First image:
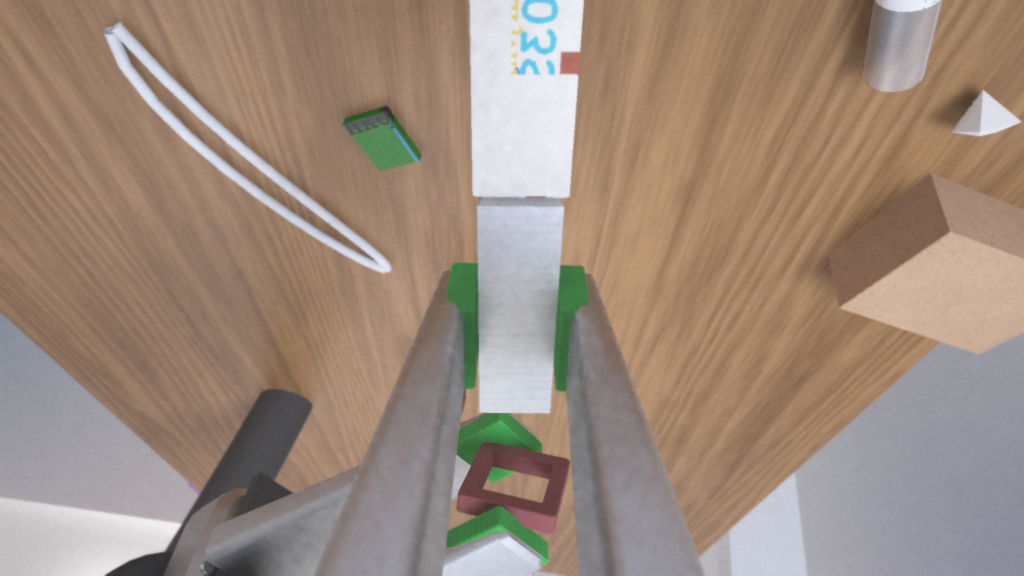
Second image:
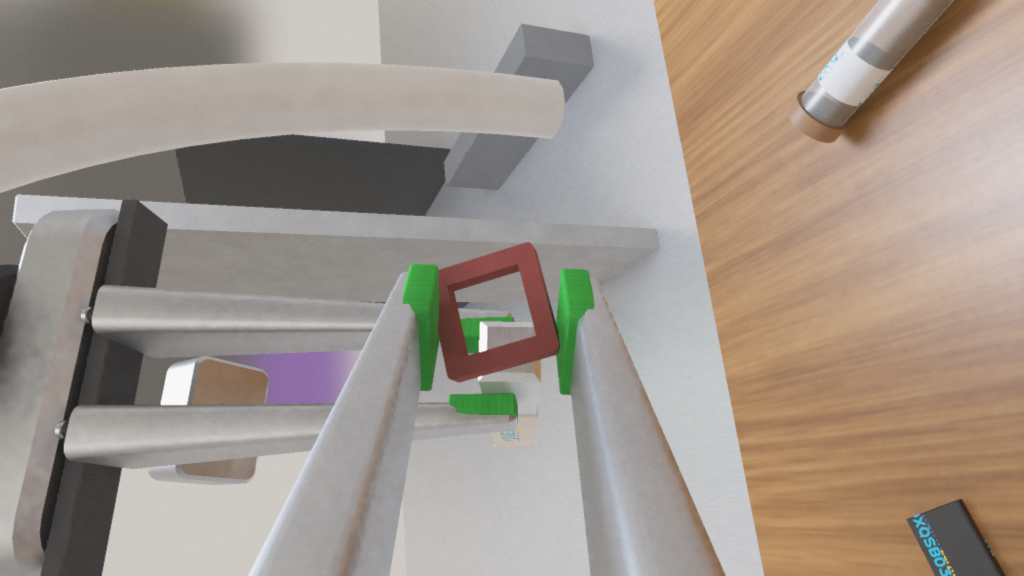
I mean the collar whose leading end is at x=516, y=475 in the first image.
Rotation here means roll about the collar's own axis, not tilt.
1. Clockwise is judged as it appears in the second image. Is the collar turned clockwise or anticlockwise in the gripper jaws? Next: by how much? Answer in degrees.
15° anticlockwise

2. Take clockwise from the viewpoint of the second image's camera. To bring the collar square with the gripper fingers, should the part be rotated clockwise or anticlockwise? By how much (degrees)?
15° clockwise

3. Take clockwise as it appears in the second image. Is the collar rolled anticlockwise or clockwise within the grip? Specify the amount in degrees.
15° anticlockwise

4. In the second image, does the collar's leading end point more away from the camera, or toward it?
away

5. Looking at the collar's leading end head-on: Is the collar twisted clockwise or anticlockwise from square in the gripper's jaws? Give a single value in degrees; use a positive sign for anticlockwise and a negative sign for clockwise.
-15
